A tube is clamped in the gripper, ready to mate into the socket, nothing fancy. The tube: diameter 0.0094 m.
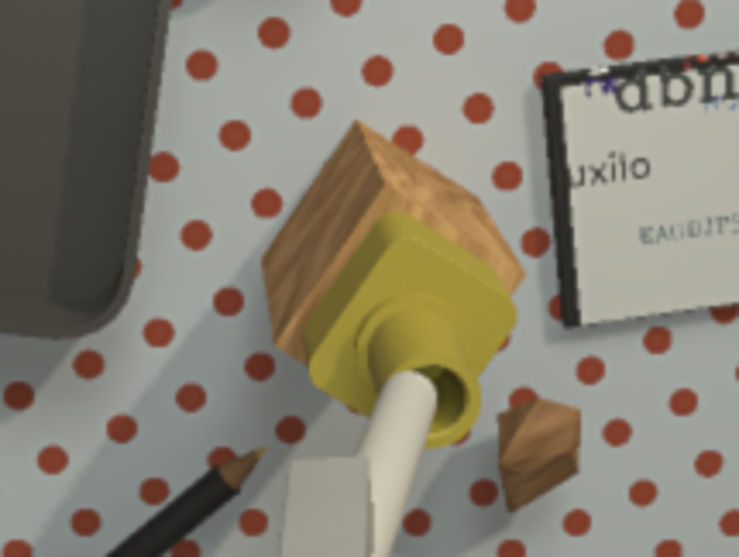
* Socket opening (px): [431, 401]
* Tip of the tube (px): [408, 399]
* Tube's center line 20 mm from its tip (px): [395, 435]
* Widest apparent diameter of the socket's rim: 71 px
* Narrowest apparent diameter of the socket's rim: 65 px
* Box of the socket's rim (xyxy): [396, 368, 466, 434]
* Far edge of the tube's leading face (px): [417, 425]
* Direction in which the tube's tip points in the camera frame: [0.12, -0.13, 0.98]
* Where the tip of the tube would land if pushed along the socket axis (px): [407, 394]
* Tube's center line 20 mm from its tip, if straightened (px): [425, 448]
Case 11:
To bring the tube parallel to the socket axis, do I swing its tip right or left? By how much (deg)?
Left, 11°
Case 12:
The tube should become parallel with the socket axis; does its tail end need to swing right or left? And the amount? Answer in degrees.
Right, 11°
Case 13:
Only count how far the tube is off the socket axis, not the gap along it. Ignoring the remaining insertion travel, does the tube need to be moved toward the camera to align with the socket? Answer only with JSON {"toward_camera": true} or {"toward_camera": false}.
{"toward_camera": false}
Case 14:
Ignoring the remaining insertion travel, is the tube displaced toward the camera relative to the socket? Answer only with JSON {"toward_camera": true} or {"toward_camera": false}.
{"toward_camera": true}
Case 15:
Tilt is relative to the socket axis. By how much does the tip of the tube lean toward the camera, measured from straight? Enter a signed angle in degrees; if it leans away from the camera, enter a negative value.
-10°
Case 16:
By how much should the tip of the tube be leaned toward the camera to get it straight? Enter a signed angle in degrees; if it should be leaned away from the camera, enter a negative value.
10°
